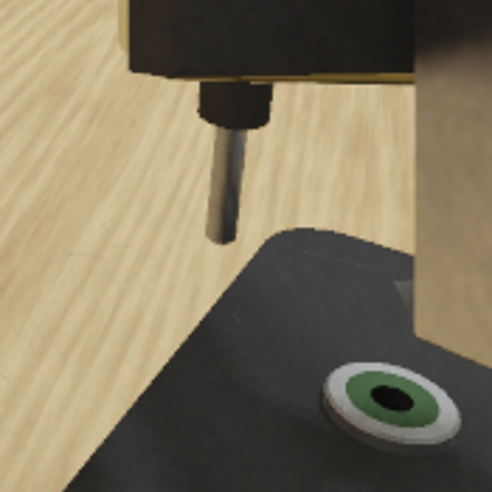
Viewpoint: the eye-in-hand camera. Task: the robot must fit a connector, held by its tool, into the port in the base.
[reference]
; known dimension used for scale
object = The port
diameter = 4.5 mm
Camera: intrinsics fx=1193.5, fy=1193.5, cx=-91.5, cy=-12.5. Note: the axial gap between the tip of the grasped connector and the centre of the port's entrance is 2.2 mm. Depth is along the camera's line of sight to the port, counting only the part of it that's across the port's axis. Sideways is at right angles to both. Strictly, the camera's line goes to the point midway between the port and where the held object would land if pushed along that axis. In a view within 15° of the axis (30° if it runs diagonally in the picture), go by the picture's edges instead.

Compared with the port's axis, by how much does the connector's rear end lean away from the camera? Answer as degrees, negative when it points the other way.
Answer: -2
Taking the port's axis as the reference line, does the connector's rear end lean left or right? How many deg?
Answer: Left, 1°
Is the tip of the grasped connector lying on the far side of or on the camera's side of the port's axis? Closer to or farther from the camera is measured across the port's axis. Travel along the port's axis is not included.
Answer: Far side
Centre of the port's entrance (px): (392, 398)
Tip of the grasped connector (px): (220, 239)
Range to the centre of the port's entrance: 14.7 cm
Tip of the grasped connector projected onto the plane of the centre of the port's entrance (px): (218, 254)
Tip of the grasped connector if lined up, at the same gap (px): (395, 381)
